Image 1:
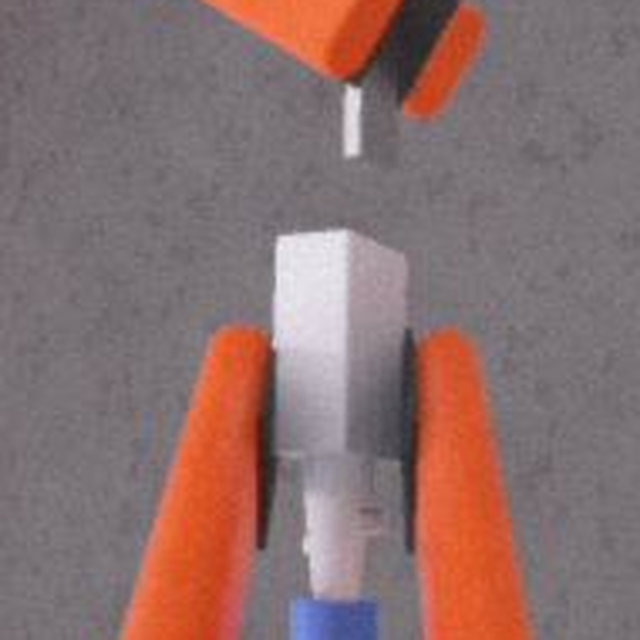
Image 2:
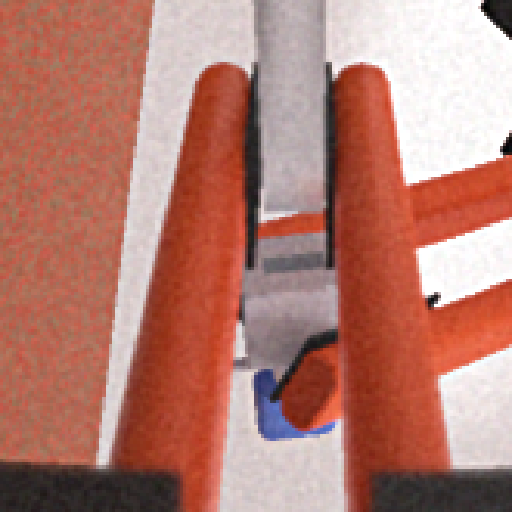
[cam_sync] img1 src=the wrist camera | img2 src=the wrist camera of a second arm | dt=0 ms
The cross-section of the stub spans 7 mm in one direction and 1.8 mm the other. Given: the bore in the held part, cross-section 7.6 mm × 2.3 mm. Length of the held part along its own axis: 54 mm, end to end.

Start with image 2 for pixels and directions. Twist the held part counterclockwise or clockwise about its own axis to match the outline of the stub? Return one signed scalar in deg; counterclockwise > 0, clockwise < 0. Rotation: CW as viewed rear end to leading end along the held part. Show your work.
Across its leading end, its midline runs from [237, 268] to [348, 257]
Matched to the stub, that would run from [237, 262] to [348, 263]
So it's rolled about 7° clockwise
=> 7
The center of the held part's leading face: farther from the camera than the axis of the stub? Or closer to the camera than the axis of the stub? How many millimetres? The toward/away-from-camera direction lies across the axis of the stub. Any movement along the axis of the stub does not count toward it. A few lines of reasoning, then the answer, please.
Image 2: leading end at [293, 263], stub at [293, 206]
Image 1: leading end at [343, 246], stub at [370, 163]
Let g be the gap along the axis, d the offset away from image 2's camera, and s the offset to the right in image 2
s ≈ -0.2 mm
In image 2 it looks 7.1 mm out along the axis: 0.51 g - 0.86 d = 7.1
In image 1 it looks 8.6 mm out along the axis: 0.96 g - 0.15 d - 0.23 s = 8.6
Solving: g = 8.4 mm, d = -3.3 mm
=> 3.3 mm closer
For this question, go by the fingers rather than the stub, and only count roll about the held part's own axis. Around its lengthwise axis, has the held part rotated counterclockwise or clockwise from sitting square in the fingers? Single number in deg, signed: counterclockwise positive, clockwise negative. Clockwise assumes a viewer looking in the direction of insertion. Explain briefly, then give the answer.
Across its leading end, its midline runs from [237, 268] to [348, 257]
Square in the fingers, that would run from [246, 290] to [338, 235]
So it's rolled about 28° counterclockwise
=> 28
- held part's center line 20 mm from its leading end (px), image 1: [339, 439]
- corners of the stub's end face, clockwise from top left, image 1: [344, 156], [358, 154], [396, 170], [382, 172]
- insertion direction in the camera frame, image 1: [0.01, -0.94, 0.34]
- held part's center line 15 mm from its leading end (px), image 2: [294, 316]
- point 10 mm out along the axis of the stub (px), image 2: [294, 246]
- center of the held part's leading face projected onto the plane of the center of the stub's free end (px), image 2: [292, 229]
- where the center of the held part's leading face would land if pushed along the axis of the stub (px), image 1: [345, 168]
